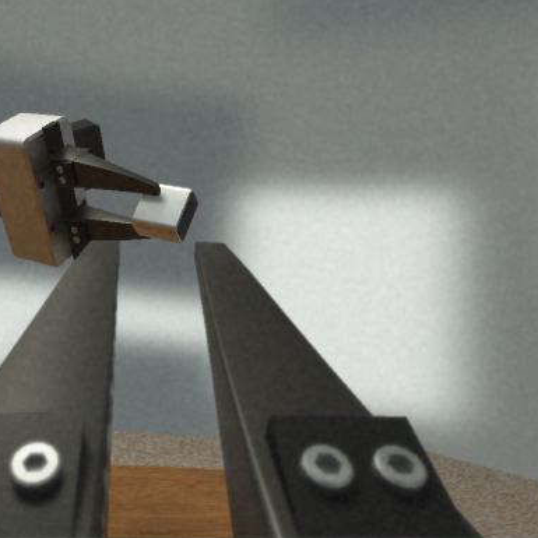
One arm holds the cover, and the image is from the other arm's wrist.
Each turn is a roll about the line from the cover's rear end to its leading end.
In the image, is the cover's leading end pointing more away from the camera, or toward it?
toward
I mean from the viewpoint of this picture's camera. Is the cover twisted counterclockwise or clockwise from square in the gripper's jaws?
counterclockwise
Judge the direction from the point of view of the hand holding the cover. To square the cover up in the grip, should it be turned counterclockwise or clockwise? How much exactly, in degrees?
28° counterclockwise
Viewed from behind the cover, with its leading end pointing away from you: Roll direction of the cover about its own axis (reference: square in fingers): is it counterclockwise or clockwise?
clockwise
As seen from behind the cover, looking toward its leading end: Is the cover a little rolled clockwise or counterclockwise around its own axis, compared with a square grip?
clockwise
